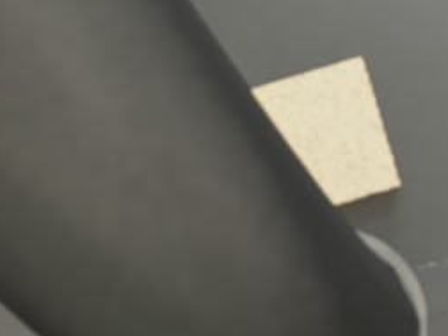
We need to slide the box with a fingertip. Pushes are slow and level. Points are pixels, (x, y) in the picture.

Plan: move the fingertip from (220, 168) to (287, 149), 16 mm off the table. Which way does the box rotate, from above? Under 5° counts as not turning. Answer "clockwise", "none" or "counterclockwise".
none
